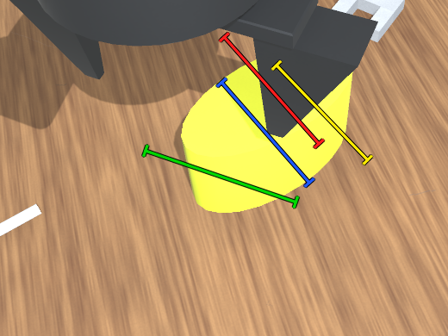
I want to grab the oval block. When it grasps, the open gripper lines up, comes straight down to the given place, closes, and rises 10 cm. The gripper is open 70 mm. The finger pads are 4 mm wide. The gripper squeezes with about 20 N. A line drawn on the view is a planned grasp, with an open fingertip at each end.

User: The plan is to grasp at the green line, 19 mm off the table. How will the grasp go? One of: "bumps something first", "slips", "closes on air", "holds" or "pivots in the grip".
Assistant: slips
